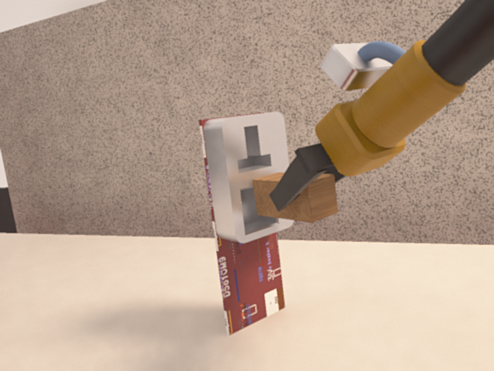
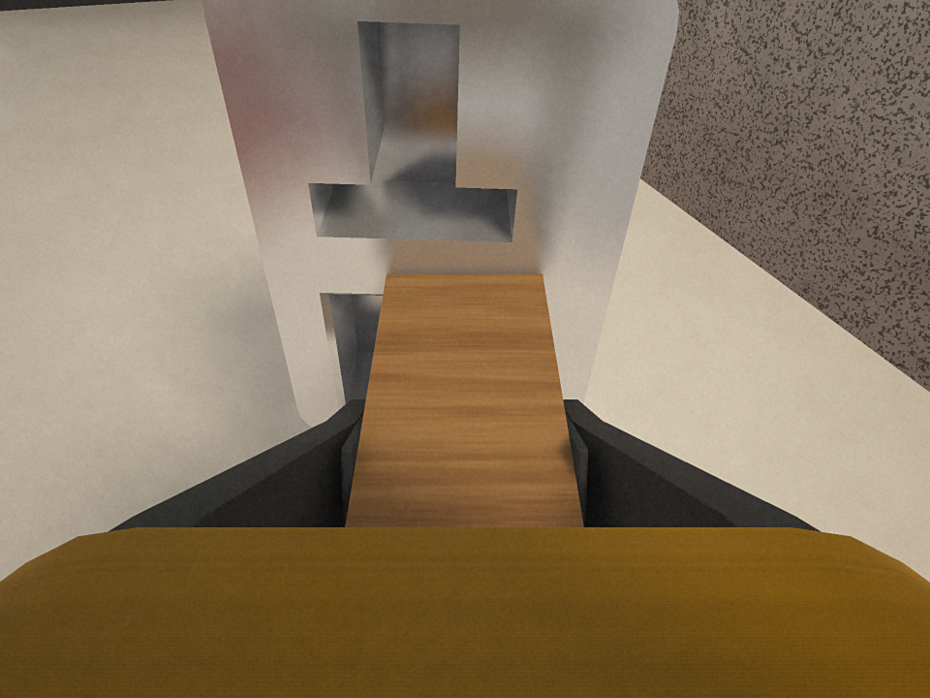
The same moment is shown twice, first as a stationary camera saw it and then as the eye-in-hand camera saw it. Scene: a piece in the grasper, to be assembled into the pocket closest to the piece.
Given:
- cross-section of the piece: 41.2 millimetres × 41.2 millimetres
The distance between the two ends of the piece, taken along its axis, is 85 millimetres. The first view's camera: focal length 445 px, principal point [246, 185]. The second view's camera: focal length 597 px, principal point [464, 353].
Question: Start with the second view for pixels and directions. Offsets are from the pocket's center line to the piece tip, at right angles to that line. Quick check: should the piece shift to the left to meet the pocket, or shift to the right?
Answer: It should shift to the left.
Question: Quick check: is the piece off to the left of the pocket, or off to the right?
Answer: It's off to the right.
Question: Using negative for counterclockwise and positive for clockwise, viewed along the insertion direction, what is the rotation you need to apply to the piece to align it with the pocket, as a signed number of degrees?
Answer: +2°
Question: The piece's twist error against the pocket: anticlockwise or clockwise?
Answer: The twist error is anticlockwise.
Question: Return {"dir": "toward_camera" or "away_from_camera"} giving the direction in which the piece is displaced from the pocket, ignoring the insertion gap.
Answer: {"dir": "toward_camera"}
